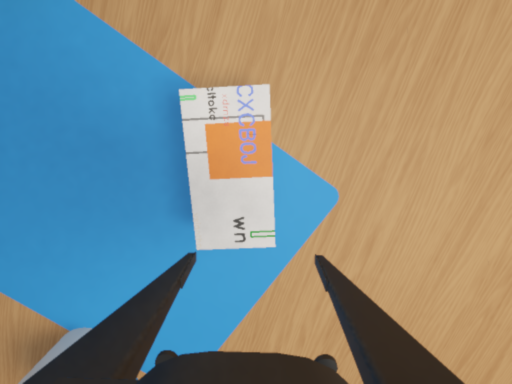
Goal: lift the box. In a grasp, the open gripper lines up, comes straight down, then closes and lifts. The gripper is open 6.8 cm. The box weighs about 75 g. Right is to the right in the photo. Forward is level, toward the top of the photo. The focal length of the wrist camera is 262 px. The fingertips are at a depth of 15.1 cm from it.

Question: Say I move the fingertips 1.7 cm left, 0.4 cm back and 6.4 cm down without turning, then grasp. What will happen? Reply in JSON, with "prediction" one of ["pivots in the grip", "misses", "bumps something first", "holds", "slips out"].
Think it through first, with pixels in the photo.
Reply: Open fingertips: (194, 224) and (277, 225)
Their height above the table: 2.2 cm
Way in: clear.
The fingers overlap it by 2.4 cm from their tips.
Width at the pads: 5.8 cm
Once gripped, the pads press on it head-on.
Weight: about 75 g
Center of mass: (233, 168), 4.7 cm horizontally from the middle of where it's gripped
The pads can hold that.
Answer: {"prediction": "holds"}

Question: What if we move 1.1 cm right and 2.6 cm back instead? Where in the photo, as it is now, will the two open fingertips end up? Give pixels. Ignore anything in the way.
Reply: (216, 295) and (330, 298)

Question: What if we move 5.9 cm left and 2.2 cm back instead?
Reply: (100, 288) and (213, 291)
